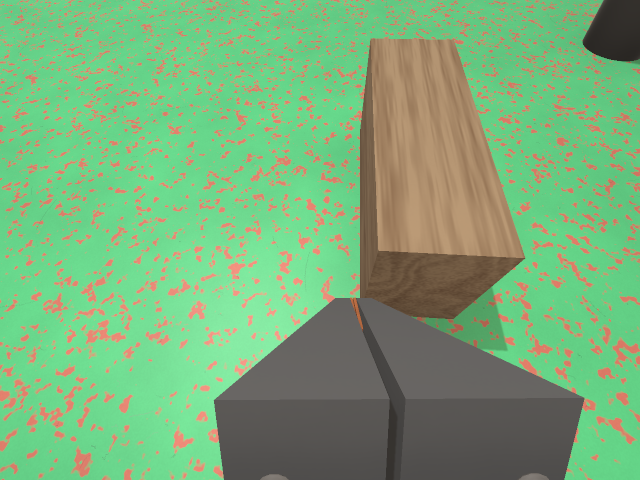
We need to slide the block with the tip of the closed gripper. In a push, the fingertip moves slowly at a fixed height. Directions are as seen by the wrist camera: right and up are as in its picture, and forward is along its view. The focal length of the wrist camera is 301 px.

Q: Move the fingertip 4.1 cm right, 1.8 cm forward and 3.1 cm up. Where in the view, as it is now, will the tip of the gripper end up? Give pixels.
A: [444, 232]

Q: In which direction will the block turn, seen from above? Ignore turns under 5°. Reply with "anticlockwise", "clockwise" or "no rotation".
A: anticlockwise

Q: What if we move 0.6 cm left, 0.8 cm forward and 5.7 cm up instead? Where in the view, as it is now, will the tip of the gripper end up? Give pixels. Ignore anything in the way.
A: [334, 163]

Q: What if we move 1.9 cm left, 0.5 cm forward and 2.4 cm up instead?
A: [300, 249]

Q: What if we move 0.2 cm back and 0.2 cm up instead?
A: [353, 312]

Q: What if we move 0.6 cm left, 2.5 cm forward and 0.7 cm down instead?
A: [333, 316]
